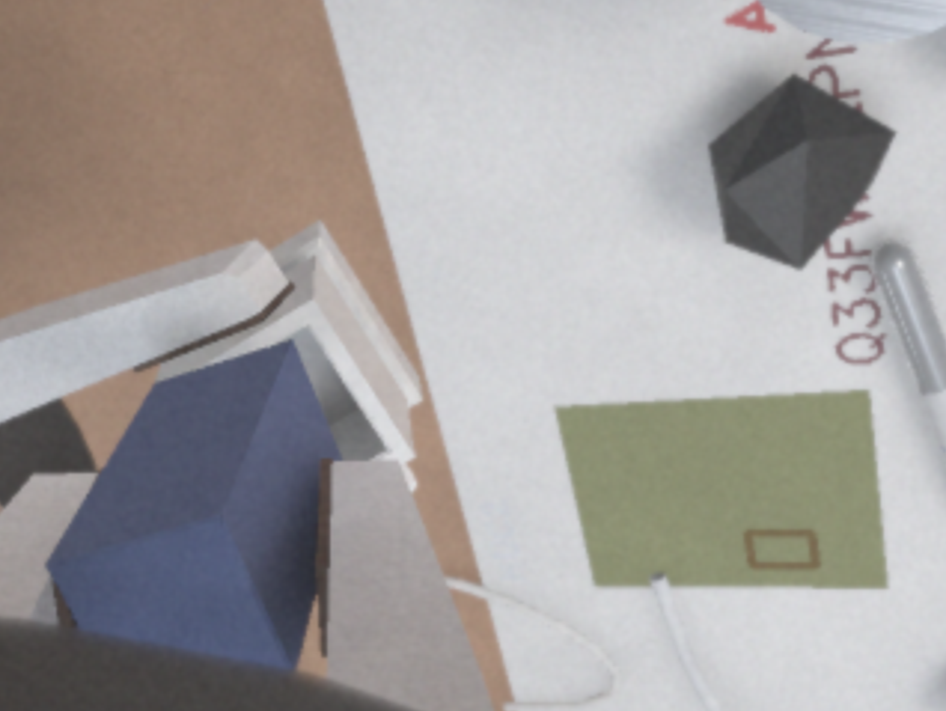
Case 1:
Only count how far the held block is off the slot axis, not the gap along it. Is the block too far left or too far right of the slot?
left
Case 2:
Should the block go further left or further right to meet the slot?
right
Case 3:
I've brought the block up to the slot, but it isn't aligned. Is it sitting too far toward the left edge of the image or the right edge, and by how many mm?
The left edge, 3 mm
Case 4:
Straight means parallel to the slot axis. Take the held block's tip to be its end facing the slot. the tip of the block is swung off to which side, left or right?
right
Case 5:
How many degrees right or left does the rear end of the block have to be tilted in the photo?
6° right.
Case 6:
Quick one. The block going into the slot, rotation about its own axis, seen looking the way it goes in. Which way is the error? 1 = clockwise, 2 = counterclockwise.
1
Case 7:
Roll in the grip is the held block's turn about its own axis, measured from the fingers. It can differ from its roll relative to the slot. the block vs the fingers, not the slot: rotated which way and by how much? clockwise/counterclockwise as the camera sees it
counterclockwise, 18°
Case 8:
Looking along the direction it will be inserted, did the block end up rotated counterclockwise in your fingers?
Yes
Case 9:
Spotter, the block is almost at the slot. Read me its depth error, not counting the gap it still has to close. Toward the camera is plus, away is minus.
+6 mm
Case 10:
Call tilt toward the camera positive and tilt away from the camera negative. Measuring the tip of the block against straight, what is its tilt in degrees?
+5°
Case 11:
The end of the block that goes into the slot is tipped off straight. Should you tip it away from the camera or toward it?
away
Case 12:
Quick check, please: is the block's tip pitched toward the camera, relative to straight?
Yes
